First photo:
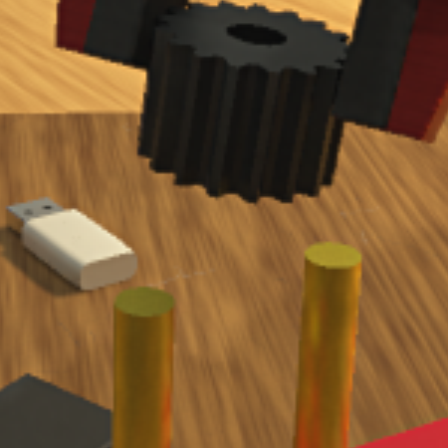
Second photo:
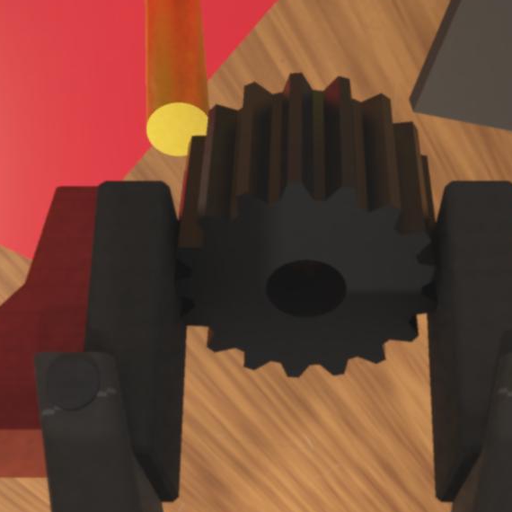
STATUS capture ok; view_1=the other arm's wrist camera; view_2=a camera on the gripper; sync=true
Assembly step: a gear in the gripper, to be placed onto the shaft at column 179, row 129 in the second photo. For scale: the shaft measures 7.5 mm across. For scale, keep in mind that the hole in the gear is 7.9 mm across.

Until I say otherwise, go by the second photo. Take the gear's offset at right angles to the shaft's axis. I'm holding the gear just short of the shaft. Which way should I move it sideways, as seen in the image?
Left.

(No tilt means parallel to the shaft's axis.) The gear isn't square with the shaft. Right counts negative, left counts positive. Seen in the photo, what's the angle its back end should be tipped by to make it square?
-6.5°

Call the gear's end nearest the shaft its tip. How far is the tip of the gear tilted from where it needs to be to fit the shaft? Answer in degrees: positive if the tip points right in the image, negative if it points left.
+6.5°
